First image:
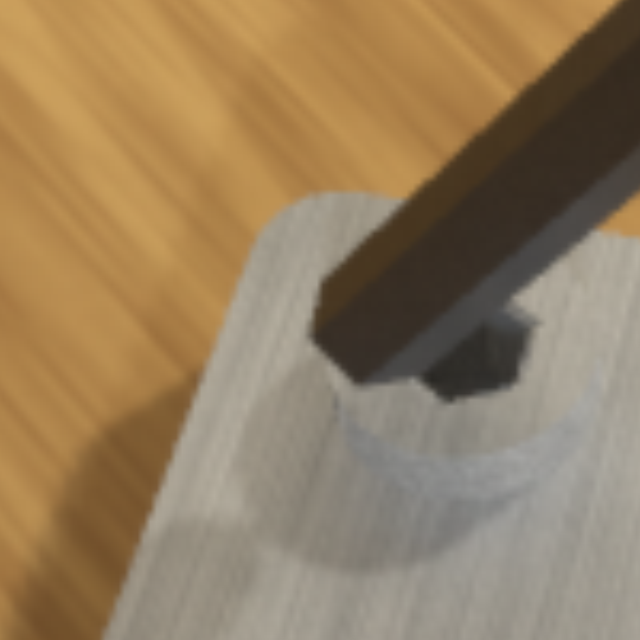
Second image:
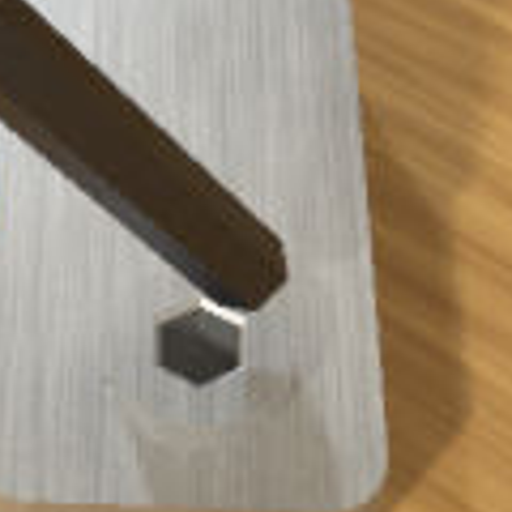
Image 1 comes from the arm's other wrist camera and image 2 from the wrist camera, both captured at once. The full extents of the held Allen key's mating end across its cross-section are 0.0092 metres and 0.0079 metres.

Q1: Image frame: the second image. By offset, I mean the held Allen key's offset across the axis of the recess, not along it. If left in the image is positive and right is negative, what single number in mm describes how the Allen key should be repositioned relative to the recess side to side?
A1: +4.9 mm
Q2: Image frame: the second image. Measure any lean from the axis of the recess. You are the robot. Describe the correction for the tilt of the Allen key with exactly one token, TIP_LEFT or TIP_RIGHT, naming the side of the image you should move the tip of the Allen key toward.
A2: TIP_LEFT
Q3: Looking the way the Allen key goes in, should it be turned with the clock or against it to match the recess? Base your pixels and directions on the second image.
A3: With it
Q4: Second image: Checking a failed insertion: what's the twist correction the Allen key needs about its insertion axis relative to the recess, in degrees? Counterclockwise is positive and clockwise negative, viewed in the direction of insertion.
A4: -6°
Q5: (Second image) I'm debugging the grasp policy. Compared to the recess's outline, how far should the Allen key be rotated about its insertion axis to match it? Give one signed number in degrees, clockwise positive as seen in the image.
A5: 6°
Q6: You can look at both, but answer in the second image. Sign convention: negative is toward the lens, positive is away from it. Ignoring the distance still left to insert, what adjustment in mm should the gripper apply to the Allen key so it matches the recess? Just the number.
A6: -4.5
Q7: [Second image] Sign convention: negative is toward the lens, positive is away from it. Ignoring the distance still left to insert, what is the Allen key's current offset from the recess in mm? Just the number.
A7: 4.5
